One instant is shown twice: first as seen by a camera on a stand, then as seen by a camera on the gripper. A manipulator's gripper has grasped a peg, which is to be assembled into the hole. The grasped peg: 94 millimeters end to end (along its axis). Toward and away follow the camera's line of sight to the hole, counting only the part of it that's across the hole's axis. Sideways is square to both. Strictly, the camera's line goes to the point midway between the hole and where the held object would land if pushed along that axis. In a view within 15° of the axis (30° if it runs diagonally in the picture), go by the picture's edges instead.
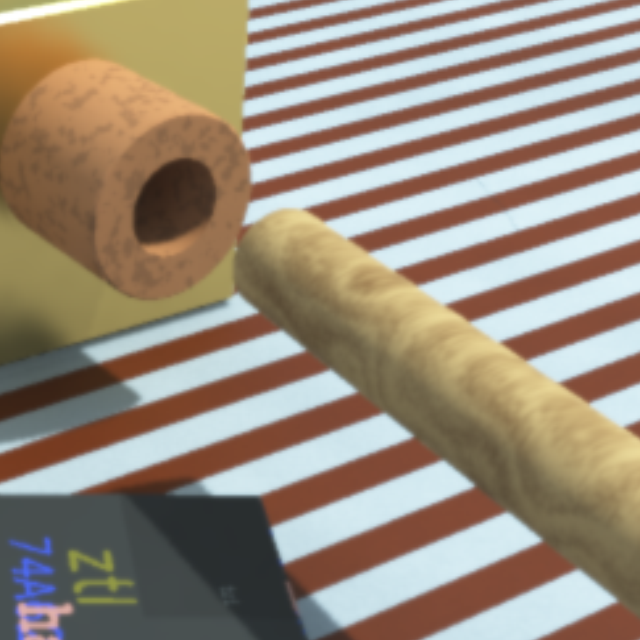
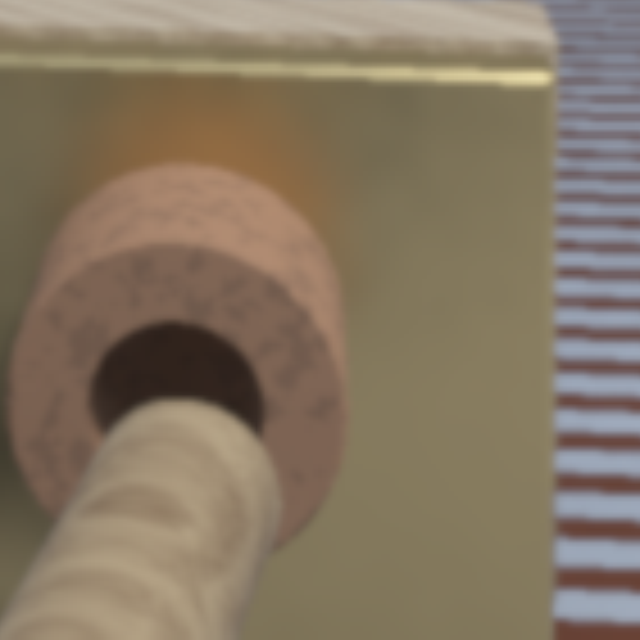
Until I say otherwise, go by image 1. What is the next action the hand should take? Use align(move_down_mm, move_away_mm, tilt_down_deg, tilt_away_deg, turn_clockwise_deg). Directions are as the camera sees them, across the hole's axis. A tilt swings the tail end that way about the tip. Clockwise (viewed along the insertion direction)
align(1.3, -1.0, -4, 6, 0)
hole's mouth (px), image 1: (174, 207)
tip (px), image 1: (279, 258)
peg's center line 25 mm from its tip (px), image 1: (401, 349)
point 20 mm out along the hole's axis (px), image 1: (272, 266)
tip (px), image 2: (185, 495)
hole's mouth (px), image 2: (175, 409)
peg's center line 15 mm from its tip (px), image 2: (148, 575)
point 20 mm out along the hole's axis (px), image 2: (163, 503)
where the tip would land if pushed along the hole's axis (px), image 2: (195, 404)
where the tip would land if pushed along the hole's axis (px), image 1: (184, 201)

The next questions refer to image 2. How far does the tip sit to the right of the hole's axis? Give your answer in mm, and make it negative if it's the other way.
+2

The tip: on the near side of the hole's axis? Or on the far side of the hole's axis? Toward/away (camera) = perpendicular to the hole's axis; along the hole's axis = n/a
near side

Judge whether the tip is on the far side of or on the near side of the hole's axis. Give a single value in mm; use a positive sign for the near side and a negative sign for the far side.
+1
